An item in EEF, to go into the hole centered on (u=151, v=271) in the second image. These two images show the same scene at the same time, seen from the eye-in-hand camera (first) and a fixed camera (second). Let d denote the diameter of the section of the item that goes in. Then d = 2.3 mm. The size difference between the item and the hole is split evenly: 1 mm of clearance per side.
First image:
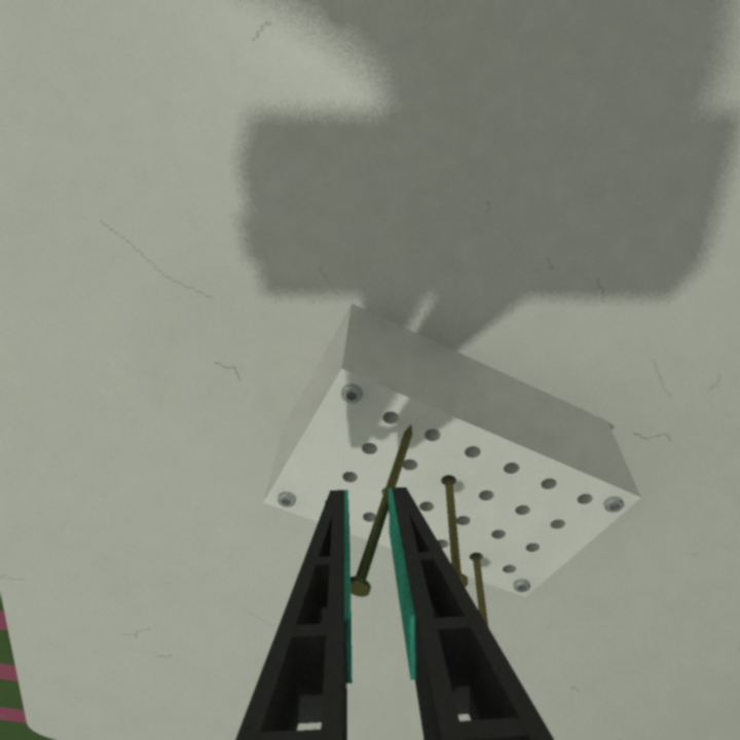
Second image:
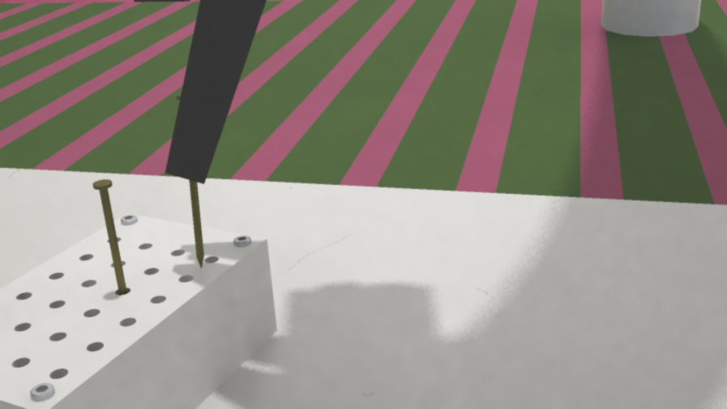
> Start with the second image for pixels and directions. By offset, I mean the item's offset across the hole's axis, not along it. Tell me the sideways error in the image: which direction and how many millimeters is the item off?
Right, 14 mm
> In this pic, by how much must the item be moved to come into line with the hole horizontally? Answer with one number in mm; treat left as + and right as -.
+14 mm
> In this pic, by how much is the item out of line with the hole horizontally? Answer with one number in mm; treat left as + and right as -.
-14 mm
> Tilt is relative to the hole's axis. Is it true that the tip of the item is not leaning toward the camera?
No
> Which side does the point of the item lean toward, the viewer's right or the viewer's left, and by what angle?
The viewer's left, 3°
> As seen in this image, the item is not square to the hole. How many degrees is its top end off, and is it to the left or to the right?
3 degrees, to the right
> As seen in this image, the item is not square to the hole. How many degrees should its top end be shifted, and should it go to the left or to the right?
3 degrees, to the left
